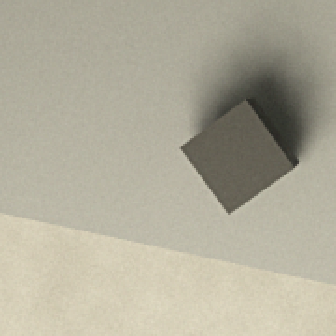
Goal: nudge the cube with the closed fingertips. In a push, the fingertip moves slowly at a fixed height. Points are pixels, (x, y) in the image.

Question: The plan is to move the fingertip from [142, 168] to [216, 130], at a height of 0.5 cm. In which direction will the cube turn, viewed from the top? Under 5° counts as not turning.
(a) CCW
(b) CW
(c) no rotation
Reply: b

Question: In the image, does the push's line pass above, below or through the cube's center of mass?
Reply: Above it

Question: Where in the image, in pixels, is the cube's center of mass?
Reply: [241, 155]

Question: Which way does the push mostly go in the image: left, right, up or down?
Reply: right
